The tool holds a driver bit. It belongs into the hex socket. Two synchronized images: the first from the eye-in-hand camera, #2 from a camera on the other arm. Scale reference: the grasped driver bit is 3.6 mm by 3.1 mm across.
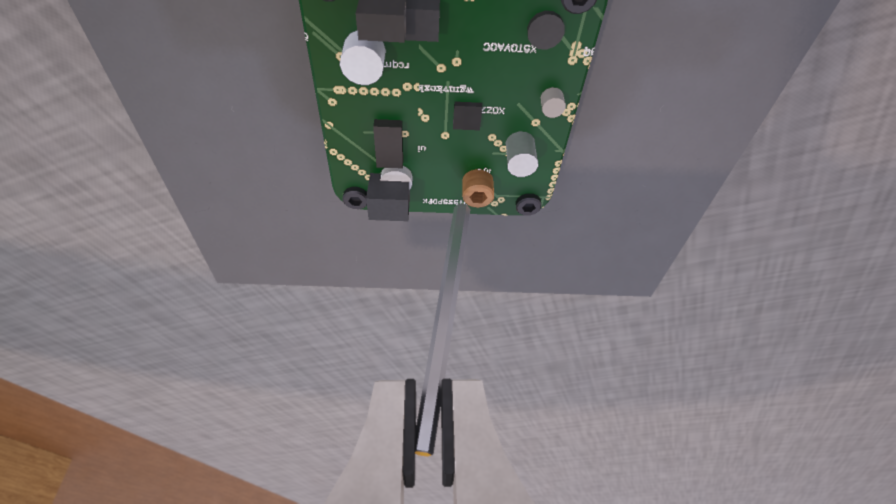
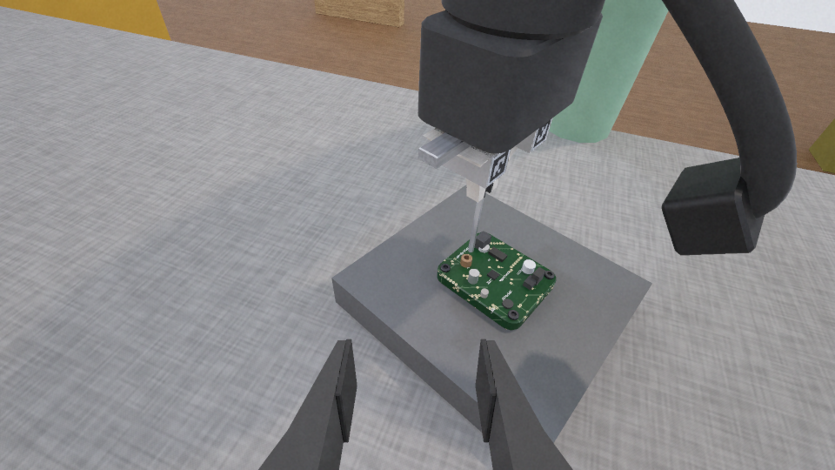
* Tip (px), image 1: (462, 207)
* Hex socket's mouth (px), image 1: (478, 197)
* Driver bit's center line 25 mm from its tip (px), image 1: (446, 307)
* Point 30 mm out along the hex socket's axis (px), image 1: (483, 312)
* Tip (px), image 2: (470, 251)
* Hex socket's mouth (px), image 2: (466, 257)
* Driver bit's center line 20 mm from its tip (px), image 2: (475, 224)
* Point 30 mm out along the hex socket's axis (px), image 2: (473, 221)
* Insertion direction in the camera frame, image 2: [-0.04, 0.72, 0.69]
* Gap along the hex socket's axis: 3 mm
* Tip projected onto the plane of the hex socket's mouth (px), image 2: (470, 254)
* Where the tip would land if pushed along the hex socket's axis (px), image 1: (462, 198)

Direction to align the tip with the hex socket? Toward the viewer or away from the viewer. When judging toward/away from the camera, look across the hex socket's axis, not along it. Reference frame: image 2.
Toward

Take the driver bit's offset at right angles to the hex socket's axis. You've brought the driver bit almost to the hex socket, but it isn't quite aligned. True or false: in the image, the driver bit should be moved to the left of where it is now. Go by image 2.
True

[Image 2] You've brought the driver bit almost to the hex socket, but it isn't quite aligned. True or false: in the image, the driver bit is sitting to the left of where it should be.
False

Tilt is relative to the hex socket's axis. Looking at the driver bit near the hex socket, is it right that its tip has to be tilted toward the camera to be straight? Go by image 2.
No

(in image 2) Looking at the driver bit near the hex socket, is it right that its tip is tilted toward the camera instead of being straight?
Yes
